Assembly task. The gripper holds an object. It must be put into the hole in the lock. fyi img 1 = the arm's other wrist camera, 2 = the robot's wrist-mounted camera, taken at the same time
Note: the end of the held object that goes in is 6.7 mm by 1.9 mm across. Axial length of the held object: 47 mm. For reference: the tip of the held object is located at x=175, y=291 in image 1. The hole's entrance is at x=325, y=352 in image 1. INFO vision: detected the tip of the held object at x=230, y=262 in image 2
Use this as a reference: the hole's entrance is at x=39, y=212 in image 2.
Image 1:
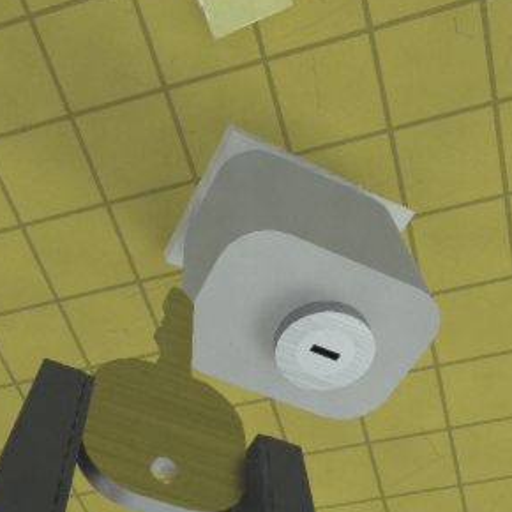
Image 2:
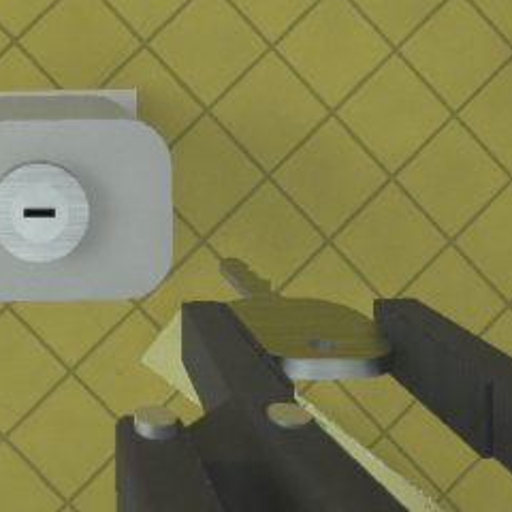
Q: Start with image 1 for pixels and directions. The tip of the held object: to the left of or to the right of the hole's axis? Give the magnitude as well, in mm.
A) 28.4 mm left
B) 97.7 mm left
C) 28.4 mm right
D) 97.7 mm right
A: A
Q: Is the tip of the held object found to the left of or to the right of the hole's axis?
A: left
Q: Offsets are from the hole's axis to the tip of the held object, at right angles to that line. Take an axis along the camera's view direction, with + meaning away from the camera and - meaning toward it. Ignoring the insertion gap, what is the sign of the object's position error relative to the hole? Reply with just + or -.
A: -
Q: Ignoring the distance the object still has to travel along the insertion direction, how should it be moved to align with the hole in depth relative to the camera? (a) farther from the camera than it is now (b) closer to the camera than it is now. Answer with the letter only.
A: a
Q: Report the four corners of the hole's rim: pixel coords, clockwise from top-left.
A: x=313, y=343, x=341, y=354, x=336, y=361, x=308, y=350
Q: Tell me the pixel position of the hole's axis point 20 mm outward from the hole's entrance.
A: x=341, y=420
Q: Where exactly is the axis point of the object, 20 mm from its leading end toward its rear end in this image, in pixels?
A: x=170, y=363
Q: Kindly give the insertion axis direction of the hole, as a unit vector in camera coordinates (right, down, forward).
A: [-0.01, -0.48, 0.88]
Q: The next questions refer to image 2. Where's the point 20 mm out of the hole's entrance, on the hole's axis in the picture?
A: x=49, y=241
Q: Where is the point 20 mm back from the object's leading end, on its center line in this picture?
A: x=267, y=299
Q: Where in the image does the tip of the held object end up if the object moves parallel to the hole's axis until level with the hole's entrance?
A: x=214, y=245
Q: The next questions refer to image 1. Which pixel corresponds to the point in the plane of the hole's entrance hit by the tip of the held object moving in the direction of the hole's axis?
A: x=178, y=260
